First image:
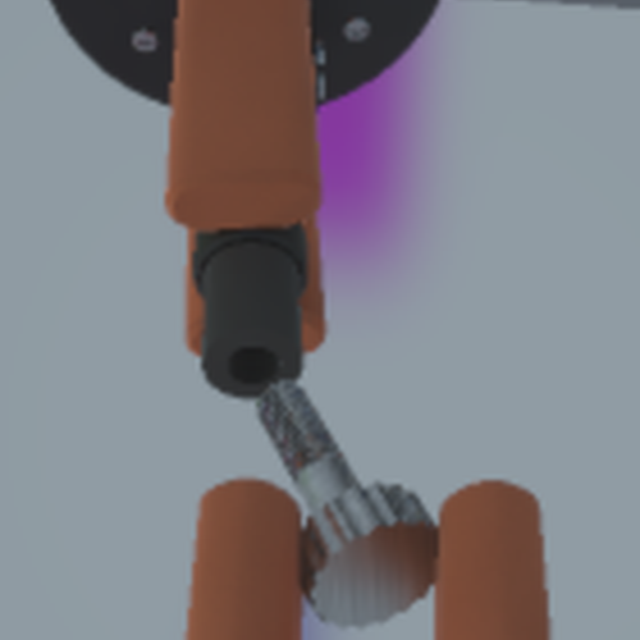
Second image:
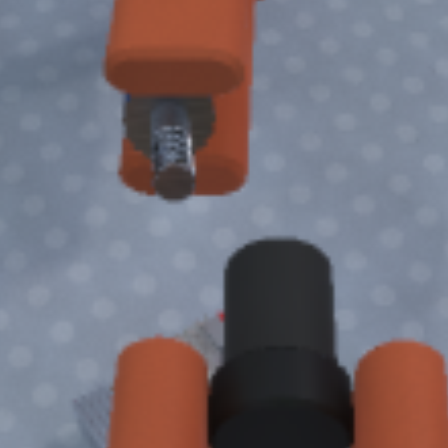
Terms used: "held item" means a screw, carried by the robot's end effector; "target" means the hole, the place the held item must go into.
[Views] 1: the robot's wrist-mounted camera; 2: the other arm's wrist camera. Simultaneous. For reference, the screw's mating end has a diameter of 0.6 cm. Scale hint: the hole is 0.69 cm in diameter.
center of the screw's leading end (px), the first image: (280, 401)
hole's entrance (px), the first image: (252, 365)
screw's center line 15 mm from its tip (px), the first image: (331, 492)
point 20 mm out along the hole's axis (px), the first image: (255, 489)
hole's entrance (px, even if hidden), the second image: (278, 273)
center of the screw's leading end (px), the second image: (174, 183)
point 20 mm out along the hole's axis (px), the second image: (276, 158)
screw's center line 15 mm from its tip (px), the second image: (170, 138)
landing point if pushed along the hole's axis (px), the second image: (167, 292)
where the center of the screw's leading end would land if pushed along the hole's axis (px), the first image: (275, 284)
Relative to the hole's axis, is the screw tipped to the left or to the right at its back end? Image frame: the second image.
left
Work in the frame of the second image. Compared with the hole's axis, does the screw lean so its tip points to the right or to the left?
right
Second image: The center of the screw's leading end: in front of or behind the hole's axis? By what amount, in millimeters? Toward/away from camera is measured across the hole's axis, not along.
4.3 mm behind
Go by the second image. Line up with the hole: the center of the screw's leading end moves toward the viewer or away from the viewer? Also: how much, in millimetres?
4.3 mm toward
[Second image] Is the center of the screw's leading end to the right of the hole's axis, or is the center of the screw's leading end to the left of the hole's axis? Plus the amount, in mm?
13.5 mm left
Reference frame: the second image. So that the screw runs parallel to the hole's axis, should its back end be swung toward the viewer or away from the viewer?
toward
